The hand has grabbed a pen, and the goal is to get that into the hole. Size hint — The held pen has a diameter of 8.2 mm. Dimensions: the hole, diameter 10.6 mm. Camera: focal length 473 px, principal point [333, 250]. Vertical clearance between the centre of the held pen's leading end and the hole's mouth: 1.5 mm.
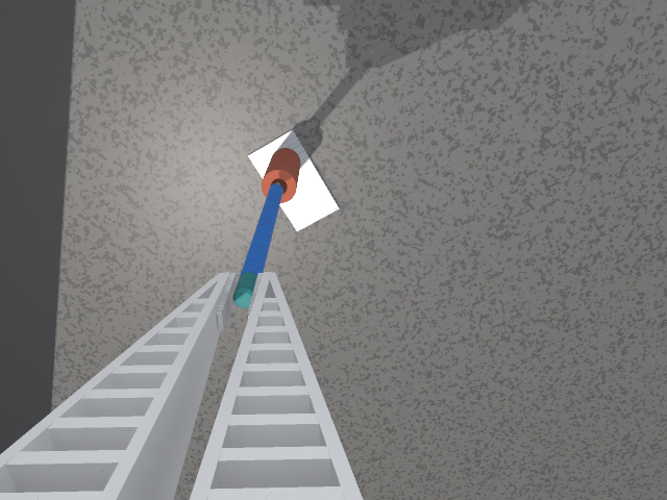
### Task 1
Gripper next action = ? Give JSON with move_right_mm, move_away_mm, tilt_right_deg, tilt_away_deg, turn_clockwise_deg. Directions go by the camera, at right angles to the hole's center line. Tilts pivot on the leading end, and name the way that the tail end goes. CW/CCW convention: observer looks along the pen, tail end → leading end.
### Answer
{"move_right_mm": 0.9, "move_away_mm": 3.0, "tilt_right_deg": 0, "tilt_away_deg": 0, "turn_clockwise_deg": 0}
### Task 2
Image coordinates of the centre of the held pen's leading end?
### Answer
[278, 182]
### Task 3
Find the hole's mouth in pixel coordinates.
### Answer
[278, 186]
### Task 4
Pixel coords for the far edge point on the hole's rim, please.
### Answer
[276, 194]
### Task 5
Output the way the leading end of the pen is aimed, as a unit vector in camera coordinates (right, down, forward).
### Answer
[-0.02, -0.42, 0.91]
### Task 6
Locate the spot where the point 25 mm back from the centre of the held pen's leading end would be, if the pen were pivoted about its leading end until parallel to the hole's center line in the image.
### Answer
[274, 195]
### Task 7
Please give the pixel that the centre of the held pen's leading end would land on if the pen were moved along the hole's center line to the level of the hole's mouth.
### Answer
[278, 182]
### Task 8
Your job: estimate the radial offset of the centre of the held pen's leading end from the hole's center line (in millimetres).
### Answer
3.1
